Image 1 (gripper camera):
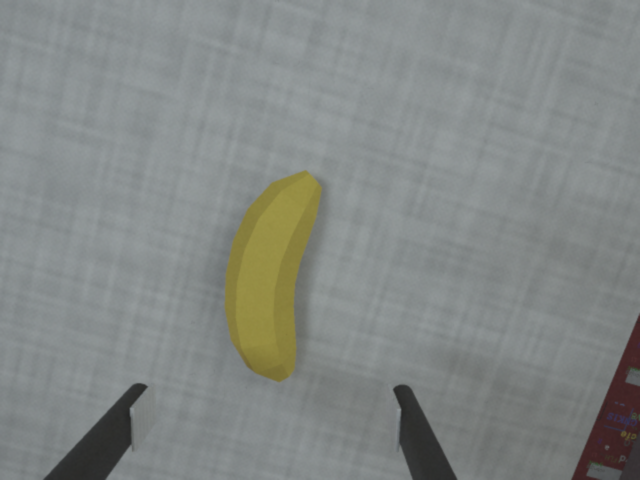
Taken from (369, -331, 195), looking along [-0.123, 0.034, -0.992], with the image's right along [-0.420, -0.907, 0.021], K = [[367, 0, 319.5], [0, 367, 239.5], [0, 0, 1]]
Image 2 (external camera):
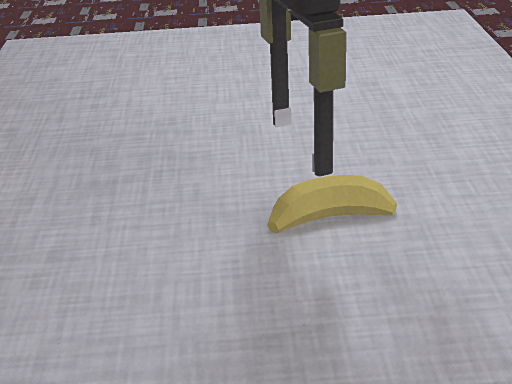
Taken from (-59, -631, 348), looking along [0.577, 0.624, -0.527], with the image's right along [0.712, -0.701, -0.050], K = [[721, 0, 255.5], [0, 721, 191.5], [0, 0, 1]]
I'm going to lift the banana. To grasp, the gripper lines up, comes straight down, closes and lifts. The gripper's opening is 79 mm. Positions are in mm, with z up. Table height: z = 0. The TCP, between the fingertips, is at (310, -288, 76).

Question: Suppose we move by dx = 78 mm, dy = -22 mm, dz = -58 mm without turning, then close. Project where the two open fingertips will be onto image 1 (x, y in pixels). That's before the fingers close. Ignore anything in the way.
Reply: (170, 173) and (338, 176)

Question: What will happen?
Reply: A finger catches its edge, and pushes it aside.

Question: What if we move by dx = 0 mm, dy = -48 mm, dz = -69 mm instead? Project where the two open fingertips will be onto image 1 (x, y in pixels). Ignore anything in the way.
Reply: (292, 290) and (442, 292)

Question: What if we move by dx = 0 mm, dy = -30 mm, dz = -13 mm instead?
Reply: (241, 350) and (450, 352)
